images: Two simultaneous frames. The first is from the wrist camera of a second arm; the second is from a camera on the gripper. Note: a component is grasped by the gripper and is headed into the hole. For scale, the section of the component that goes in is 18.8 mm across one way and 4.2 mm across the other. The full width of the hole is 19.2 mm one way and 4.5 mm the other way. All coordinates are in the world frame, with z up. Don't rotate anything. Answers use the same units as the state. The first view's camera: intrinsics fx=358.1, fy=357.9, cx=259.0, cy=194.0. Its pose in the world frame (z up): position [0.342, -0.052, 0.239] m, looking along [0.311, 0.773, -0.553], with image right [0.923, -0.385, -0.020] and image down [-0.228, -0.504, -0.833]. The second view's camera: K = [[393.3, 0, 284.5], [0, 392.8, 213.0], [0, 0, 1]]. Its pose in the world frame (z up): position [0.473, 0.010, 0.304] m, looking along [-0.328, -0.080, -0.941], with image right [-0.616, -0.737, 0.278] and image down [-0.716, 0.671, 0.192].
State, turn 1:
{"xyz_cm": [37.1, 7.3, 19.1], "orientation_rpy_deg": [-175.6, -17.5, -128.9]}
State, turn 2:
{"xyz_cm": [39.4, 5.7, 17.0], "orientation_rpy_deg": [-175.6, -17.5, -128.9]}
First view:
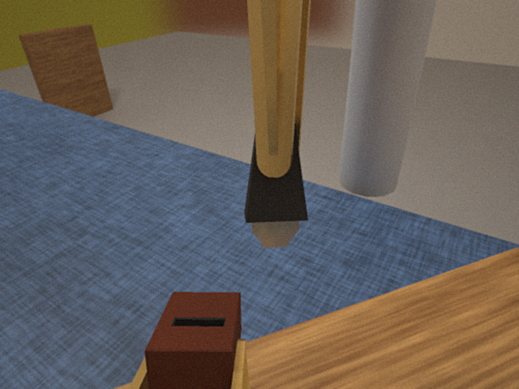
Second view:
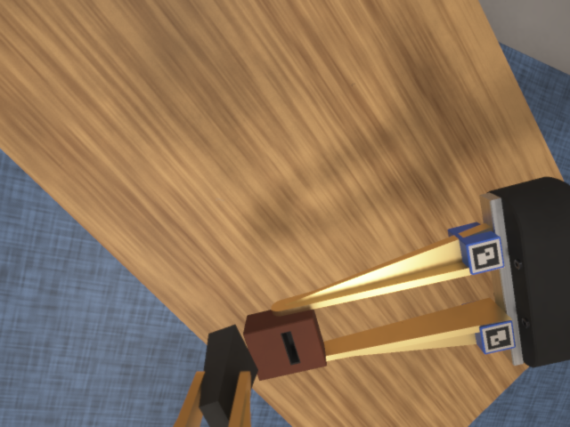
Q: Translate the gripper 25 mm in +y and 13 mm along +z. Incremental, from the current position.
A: [0.0, 2.5, 1.3]
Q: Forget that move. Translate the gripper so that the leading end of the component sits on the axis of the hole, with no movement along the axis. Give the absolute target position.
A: [36.1, 5.4, 17.5]
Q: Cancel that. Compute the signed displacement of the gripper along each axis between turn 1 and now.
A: [2.3, -1.6, -2.1]
